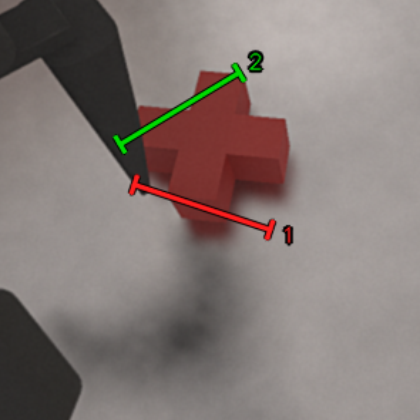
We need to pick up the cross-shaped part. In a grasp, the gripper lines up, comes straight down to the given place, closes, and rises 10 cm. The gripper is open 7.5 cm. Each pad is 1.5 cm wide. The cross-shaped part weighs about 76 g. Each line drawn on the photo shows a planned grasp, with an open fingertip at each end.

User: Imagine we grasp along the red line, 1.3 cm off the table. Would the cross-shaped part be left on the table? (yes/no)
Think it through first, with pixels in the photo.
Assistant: Open fingertips: (134, 184) and (270, 229)
Way in: clear.
The fingers overlap it by 1.5 cm from their tips.
Width at the pads: 2.5 cm
Once gripped, the pads press on it about 5° from head-on.
Weight: about 76 g
Center of mass: (212, 145), 3.4 cm horizontally from the middle of where it's gripped
The pads can hold that.
Answer: no
